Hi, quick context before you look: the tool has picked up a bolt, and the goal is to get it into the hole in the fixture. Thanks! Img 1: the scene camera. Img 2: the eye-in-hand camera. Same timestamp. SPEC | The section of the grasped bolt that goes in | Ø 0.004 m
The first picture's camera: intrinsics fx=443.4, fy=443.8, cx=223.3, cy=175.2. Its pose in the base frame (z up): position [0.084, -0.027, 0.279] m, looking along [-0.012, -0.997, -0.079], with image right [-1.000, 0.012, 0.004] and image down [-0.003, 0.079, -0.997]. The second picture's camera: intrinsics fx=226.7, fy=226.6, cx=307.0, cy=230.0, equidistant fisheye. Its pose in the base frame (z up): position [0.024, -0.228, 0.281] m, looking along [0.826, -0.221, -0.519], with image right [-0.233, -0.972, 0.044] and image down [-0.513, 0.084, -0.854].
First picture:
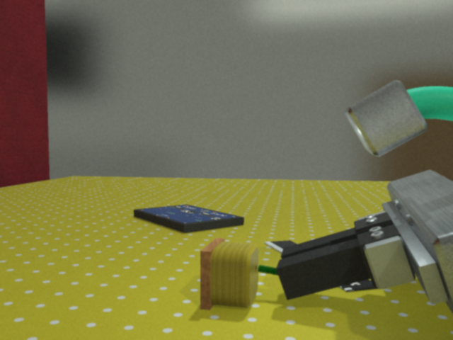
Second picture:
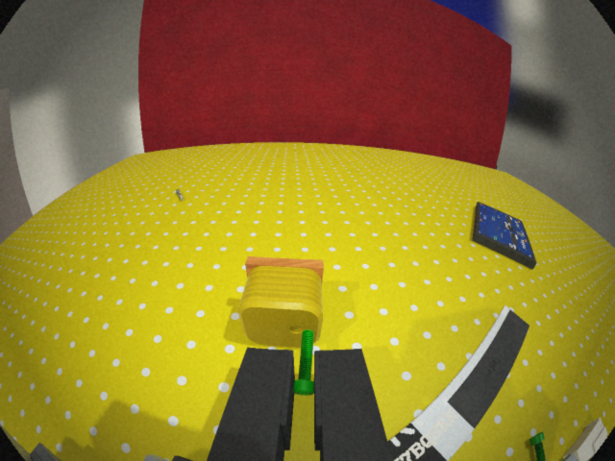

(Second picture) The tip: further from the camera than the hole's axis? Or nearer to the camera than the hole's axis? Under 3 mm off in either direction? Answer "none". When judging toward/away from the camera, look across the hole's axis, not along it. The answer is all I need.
none

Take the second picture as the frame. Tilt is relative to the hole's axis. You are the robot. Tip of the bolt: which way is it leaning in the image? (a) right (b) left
a

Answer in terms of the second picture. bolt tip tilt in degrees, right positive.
3

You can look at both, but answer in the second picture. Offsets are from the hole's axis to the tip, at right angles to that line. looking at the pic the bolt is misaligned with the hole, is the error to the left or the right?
to the right

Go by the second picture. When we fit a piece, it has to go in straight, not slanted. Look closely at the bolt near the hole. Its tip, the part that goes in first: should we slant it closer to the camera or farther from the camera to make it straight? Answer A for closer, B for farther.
B

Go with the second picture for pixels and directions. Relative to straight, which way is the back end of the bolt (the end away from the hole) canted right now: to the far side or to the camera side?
Far side

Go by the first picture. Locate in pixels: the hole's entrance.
(256, 270)

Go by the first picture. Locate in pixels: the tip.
(258, 268)

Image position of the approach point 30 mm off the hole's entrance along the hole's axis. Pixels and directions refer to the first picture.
(319, 274)

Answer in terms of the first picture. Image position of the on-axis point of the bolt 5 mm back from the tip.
(268, 270)

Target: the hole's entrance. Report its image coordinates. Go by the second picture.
(296, 329)

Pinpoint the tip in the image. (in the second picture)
(308, 332)

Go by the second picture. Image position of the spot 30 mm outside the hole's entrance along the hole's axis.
(292, 417)

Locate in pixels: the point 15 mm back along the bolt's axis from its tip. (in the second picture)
(304, 374)

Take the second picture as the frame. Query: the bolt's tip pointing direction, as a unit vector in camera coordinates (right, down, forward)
[0.06, -0.60, 0.80]

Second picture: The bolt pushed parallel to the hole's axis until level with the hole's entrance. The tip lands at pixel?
(308, 330)

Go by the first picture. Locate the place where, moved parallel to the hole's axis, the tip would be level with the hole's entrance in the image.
(257, 268)
